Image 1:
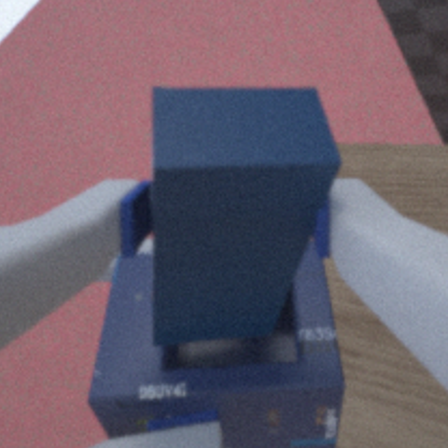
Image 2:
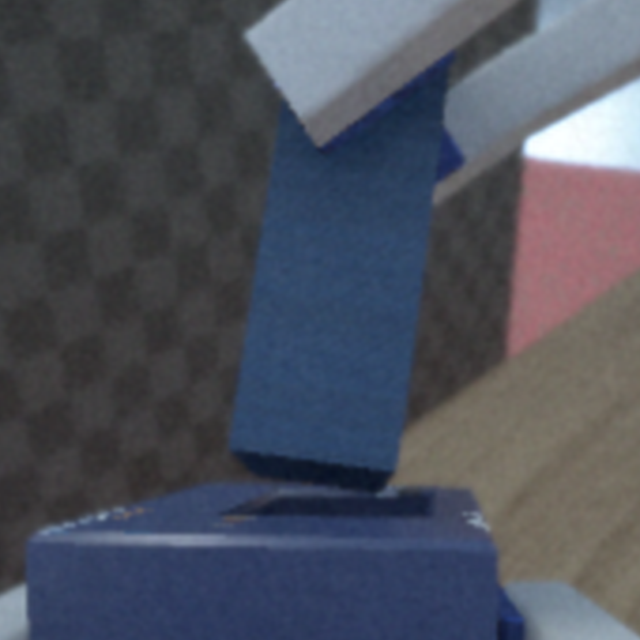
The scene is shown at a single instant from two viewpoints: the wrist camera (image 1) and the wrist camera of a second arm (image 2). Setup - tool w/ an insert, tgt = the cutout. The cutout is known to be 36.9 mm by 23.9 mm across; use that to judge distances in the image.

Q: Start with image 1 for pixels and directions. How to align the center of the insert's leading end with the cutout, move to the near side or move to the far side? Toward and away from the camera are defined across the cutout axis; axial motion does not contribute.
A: Near side
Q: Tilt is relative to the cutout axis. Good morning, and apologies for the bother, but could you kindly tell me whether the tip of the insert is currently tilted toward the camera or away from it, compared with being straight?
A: Away
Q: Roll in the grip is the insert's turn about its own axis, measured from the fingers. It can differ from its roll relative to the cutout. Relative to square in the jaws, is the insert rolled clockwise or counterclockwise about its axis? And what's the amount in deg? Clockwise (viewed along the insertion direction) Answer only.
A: 9° counterclockwise
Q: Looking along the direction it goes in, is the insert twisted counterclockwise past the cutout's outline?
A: Yes.
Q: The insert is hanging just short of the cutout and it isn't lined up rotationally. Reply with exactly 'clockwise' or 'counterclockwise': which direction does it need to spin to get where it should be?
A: clockwise
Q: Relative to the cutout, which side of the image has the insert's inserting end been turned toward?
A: Left
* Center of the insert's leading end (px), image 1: (210, 306)
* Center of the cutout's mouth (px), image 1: (232, 321)
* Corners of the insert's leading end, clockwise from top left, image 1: (151, 278), (260, 270), (270, 334), (152, 346)
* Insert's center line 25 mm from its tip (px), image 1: (218, 263)
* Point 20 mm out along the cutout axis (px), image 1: (227, 282)
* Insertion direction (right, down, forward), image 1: [0.04, 0.77, 0.63]
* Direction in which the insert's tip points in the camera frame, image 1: [-0.15, 0.69, 0.71]
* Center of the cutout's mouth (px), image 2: (342, 501)
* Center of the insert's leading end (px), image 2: (315, 474)
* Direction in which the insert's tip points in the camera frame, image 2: [-0.13, 0.99, -0.11]
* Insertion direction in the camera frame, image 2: [-0.01, 1.00, 0.07]
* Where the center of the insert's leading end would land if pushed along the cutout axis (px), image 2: (315, 505)
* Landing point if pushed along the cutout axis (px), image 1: (211, 313)
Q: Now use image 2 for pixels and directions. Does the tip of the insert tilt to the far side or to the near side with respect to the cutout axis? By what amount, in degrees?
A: 10° to the near side
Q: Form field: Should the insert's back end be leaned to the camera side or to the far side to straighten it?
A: The back end should be leaned 10° to the camera side.
